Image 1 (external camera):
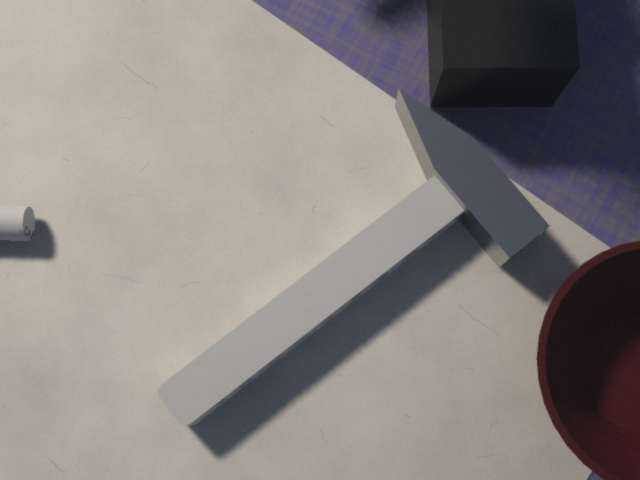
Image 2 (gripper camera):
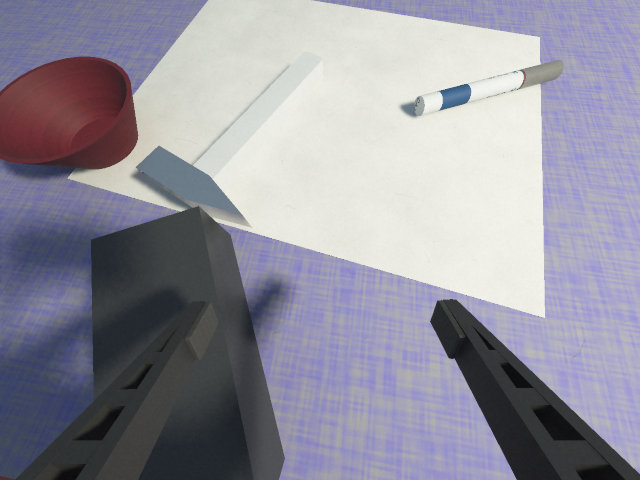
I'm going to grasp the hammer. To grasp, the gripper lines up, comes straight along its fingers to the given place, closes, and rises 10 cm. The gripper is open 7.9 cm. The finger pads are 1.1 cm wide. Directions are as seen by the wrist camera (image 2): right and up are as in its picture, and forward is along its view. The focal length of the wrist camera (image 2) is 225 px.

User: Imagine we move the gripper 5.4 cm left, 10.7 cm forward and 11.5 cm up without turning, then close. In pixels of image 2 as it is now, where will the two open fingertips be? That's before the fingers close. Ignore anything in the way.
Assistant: (210, 135) and (304, 133)

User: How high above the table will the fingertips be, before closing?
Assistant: 1.2 cm

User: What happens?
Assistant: It's held firmly, and lifts cleanly.
